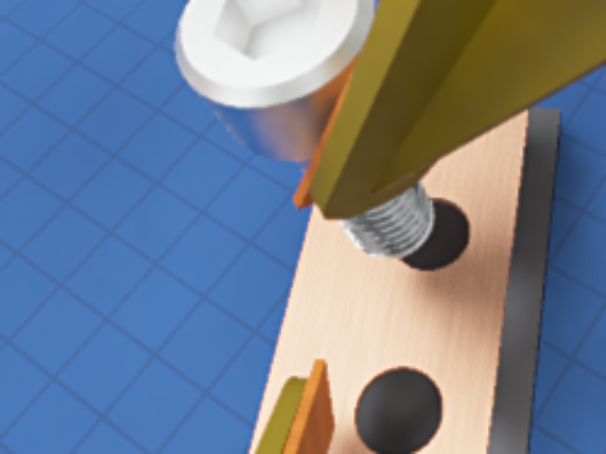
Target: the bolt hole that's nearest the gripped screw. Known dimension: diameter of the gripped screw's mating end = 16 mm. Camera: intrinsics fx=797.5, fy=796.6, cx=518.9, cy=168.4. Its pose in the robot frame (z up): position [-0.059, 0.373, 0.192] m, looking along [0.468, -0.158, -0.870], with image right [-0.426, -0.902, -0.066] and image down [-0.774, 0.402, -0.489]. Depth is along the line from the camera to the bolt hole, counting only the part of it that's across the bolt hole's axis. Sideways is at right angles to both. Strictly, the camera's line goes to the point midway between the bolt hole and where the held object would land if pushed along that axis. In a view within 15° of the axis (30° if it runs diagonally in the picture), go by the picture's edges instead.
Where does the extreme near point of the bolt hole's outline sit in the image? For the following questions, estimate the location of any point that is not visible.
[445, 267]

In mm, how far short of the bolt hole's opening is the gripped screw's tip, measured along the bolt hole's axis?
20.1 mm

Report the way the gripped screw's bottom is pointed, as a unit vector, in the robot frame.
[-0.01, -0.05, -1.00]

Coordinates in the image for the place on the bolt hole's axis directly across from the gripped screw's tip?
[413, 188]

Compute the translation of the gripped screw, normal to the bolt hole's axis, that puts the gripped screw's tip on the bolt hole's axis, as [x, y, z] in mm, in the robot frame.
[4.8, -5.9, 0.0]

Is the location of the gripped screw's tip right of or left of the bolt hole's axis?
left

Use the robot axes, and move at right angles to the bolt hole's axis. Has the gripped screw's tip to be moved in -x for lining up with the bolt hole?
no

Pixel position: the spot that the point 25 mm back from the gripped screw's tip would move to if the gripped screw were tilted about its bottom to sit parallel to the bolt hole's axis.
[360, 153]

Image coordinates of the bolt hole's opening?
[430, 233]

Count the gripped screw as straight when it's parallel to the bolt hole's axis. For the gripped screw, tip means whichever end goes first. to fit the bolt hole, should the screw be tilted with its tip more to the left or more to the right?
left

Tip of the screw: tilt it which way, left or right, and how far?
3° to the left

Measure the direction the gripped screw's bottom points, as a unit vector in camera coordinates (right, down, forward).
[0.11, 0.48, 0.87]

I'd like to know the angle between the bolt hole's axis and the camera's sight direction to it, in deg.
27°

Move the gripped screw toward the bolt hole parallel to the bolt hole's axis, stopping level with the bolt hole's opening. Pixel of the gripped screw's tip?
[412, 263]

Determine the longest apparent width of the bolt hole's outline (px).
82 px

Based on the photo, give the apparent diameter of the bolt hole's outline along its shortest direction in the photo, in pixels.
72 px

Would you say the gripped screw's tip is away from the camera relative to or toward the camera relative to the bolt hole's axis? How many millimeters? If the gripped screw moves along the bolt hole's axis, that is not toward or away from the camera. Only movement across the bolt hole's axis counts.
toward, 4.9 mm

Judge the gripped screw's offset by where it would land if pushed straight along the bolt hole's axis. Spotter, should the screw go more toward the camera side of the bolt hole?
No

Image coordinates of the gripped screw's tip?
[393, 221]
